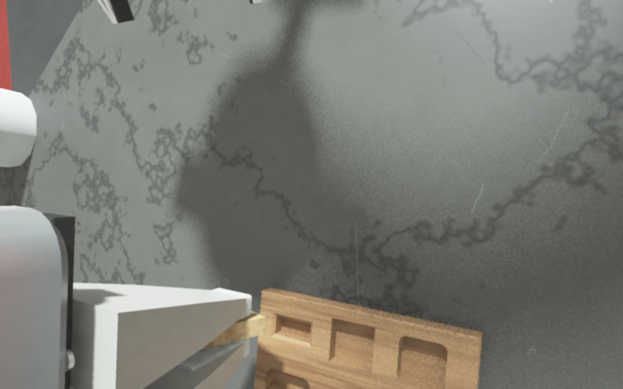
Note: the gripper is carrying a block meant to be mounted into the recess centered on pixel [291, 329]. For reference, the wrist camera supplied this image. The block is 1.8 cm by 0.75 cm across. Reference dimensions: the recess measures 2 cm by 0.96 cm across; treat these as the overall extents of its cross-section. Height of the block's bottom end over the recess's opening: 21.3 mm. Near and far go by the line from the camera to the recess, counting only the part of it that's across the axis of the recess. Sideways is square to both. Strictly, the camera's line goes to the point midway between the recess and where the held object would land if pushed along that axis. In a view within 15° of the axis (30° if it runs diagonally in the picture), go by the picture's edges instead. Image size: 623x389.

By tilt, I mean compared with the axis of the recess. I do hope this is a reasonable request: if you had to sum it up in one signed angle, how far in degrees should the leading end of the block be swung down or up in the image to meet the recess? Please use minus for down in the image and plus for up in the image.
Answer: +11.0°
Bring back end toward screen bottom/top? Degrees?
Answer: Toward screen bottom, 11.0°
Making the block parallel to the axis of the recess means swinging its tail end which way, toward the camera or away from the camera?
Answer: toward
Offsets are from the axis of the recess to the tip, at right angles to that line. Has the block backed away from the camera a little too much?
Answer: Yes
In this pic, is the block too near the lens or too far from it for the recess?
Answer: Too far
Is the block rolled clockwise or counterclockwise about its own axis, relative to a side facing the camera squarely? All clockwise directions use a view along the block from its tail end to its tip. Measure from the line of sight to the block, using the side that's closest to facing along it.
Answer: clockwise
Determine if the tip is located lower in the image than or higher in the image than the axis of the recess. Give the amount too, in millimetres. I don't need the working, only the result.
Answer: higher, 12 mm
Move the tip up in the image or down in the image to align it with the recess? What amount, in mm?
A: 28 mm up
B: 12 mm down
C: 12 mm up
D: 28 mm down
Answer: B
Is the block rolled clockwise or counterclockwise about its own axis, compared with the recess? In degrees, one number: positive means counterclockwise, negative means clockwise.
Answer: 0.9
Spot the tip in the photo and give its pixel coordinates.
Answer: [254, 319]
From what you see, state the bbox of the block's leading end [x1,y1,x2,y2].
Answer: [242, 309, 266, 331]
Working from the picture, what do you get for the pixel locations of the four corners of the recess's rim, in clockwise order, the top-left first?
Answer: [275, 316], [309, 324], [308, 344], [273, 334]
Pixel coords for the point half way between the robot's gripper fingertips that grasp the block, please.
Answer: [233, 320]
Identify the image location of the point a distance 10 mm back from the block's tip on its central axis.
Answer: [236, 323]
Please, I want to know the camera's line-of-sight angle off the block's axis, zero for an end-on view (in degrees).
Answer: 52.1 degrees
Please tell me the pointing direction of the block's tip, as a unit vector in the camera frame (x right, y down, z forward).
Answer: [0.68, 0.08, 0.73]
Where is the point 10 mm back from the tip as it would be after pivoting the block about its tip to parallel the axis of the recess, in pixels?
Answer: [241, 325]
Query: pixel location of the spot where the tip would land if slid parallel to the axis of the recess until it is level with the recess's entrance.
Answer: [278, 308]
